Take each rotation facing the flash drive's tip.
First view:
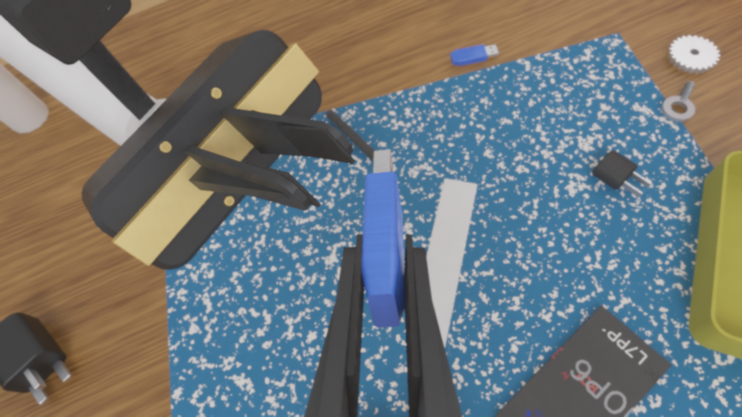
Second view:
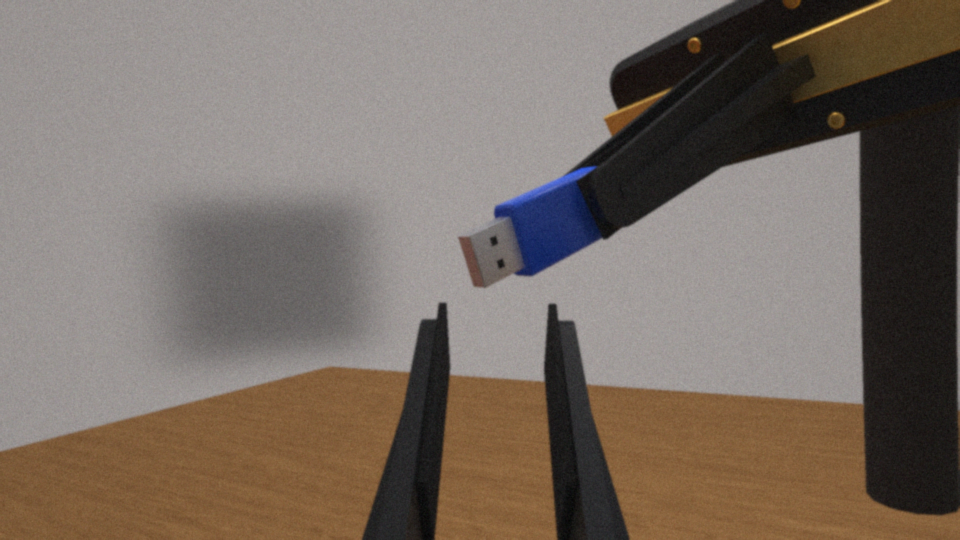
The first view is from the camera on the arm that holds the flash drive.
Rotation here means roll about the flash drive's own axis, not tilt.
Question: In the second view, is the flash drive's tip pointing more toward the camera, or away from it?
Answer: Toward
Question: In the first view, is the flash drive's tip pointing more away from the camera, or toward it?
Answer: Away
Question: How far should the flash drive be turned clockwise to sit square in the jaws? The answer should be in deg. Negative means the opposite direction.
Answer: -8
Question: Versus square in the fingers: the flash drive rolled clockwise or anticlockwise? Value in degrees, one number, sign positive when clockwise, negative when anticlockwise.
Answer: 8
